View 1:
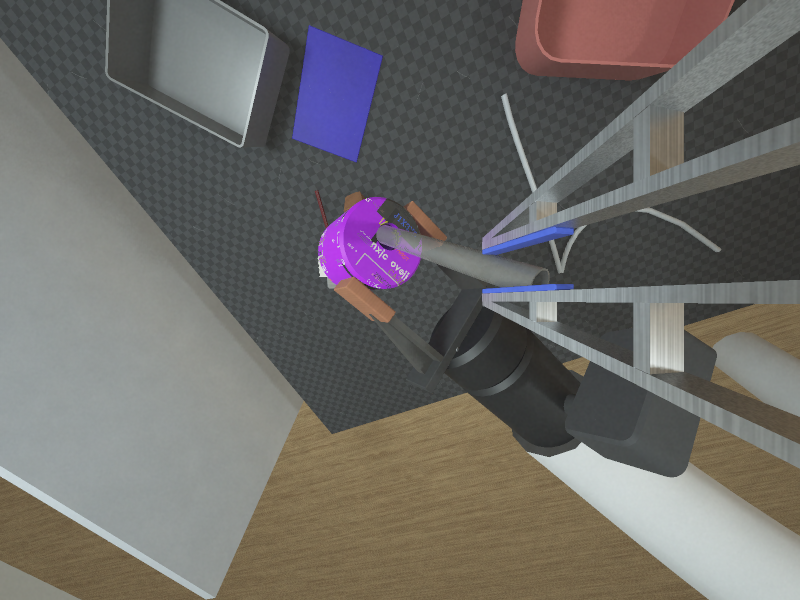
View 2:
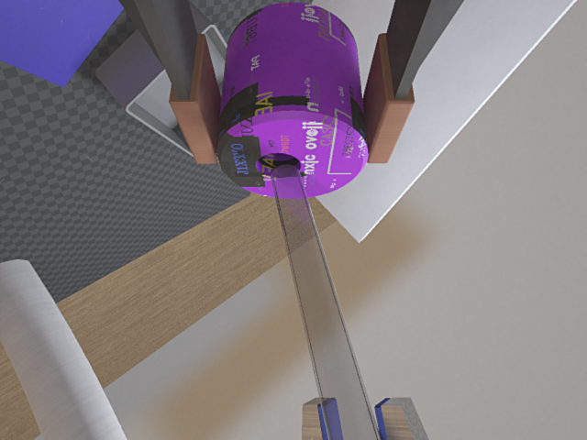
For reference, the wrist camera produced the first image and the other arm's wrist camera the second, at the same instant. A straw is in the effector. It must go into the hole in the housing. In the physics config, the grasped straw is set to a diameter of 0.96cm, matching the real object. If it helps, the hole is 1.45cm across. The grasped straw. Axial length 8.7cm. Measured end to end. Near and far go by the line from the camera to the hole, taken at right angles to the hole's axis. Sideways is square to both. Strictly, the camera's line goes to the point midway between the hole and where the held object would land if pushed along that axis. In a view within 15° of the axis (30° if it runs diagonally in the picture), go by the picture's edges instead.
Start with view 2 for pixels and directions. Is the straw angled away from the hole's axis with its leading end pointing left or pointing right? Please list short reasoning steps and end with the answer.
Leading end at (285, 176)
50 mm back along its center line: (320, 311)
If it were straight, that would be at (284, 335)
The difference has a component of 33.4 px right
At about 3.95 px/mm, that's 33.4 / 3.95 = 8.5 mm
Its rear end leans asin(8.5 / 50) = 10° that way, so its leading end points left
=> left
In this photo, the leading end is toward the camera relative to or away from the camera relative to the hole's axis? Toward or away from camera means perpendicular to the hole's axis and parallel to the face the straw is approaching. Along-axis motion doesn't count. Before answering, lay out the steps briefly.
View 2: leading end at (285, 176), hole at (278, 165)
View 1: leading end at (384, 234), hole at (389, 236)
Let g be the gap along the axis, d the offset away from view 2's camera, and s the offset to the right in view 2
s ≈ 2.2 mm
In view 2 it looks 3.2 mm out along the axis: 0.84 g + 0.54 d - 0.01 s = 3.2
In view 1 it looks -1.9 mm across the axis (down is positive): -0.91 d + 0.41 s = -1.9
Solving: g = 1.9 mm, d = 3.1 mm
=> away
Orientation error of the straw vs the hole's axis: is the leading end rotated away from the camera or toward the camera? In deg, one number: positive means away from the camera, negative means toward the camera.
19
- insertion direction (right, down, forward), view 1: [-0.48, 0.00, 0.88]
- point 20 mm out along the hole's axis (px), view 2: (277, 223)
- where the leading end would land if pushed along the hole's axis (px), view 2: (285, 171)
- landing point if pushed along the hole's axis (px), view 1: (382, 235)
